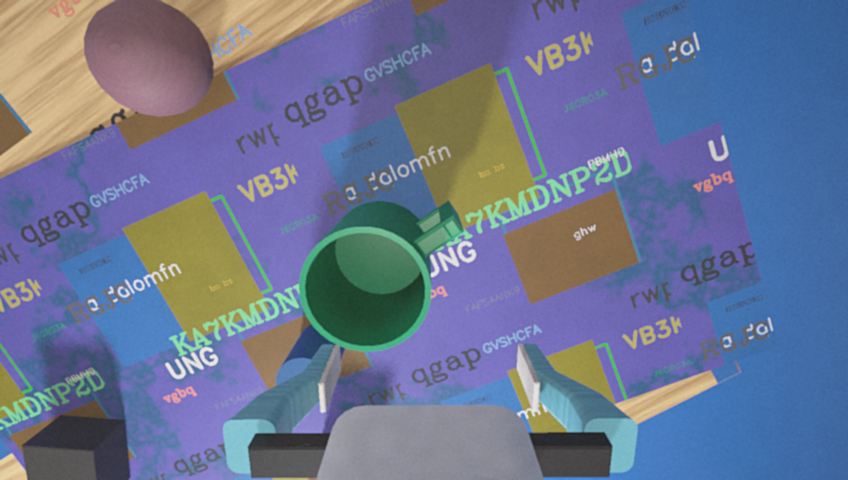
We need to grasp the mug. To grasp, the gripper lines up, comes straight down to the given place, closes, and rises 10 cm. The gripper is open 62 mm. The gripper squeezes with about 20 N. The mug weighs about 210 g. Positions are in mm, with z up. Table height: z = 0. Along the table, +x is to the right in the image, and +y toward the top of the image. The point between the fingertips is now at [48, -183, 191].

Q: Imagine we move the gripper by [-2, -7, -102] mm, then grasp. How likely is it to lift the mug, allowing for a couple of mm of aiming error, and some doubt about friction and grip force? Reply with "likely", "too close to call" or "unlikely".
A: too close to call

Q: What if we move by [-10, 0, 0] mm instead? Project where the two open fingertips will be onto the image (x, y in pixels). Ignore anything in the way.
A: [312, 356] and [489, 356]

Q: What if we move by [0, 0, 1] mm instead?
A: [340, 360] and [517, 359]
